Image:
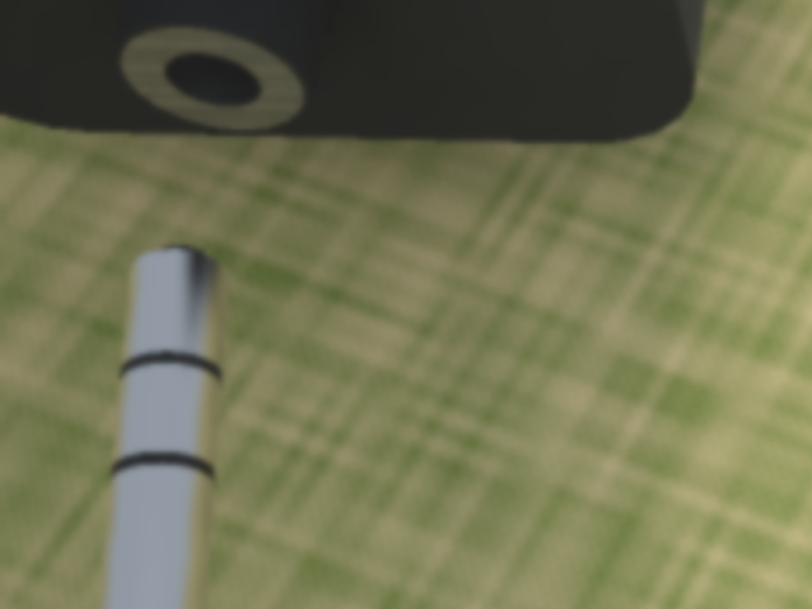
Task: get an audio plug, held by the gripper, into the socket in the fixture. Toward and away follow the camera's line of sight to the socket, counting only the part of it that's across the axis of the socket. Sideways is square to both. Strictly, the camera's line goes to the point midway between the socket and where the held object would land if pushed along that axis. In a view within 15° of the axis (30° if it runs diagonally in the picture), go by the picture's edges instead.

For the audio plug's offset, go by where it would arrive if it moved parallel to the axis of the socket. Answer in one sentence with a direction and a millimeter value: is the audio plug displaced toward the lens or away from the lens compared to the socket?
It is displaced 4.0 mm away from the lens.
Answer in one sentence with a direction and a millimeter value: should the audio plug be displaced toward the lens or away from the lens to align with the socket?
It should be displaced 4.0 mm toward the lens.
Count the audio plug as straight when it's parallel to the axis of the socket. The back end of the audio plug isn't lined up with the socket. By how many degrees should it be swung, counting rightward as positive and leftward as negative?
-8°
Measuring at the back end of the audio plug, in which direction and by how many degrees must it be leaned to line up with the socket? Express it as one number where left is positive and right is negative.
+8°
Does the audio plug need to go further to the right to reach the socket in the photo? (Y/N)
N
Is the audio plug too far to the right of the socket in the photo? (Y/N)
Y
